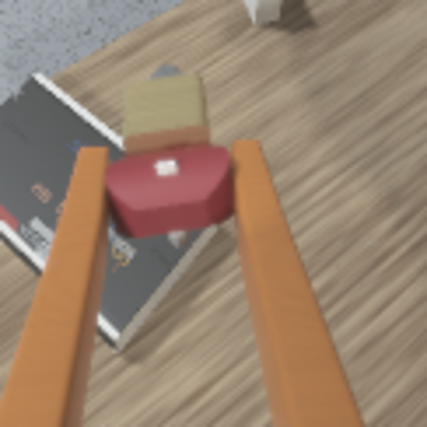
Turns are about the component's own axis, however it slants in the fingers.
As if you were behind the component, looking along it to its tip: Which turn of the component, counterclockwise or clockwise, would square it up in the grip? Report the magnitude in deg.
7° clockwise
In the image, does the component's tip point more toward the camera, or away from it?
Away
